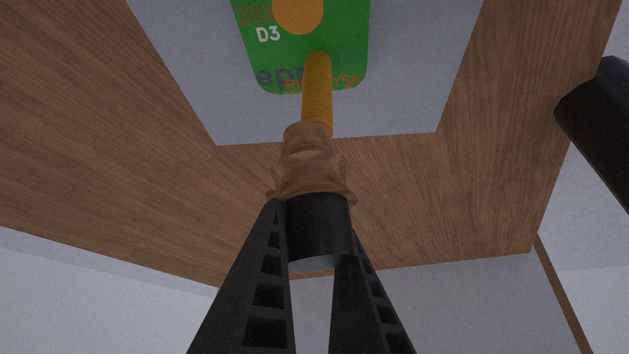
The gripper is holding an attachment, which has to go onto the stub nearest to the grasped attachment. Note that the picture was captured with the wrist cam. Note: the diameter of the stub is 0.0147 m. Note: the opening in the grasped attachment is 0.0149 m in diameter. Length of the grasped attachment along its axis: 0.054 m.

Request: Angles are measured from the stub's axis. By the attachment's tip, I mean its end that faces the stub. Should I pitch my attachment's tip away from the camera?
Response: Yes.
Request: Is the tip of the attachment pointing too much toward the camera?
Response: Yes
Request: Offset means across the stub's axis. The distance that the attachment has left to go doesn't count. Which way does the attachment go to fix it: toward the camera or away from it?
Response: Away from the camera, 3 mm.
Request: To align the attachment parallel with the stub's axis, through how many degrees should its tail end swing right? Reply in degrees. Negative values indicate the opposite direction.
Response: -8
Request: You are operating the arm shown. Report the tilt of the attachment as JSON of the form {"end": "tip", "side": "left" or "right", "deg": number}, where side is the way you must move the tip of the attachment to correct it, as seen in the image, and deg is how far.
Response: {"end": "tip", "side": "right", "deg": 8}
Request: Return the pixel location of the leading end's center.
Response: [304, 134]
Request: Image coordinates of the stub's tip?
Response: [316, 133]
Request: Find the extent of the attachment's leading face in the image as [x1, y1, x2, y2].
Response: [282, 119, 326, 147]
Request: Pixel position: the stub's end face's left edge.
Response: [299, 132]
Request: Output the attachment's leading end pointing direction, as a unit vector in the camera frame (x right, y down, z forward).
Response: [-0.12, -0.87, 0.47]
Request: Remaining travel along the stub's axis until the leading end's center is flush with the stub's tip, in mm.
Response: 3 mm
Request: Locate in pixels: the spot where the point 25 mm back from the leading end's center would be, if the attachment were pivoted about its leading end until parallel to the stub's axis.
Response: [302, 184]
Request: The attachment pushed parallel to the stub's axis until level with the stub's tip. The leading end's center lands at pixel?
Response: [305, 128]
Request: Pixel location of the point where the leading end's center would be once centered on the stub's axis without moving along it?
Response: [316, 139]
